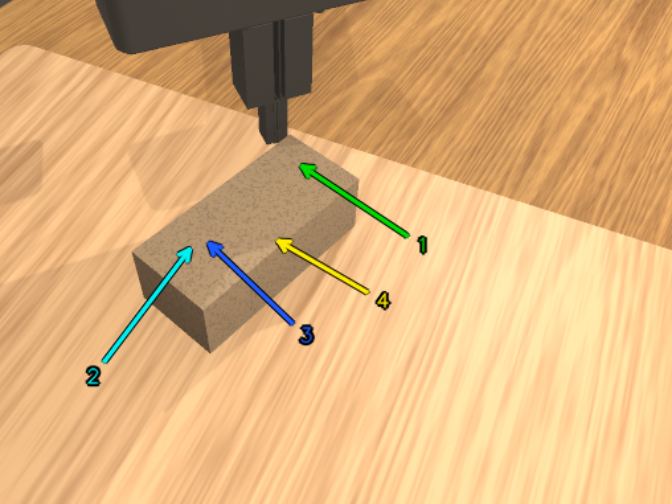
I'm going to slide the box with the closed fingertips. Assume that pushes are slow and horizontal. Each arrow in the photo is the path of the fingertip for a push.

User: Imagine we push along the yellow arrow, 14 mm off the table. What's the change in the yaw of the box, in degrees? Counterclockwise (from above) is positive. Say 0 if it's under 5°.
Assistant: 12
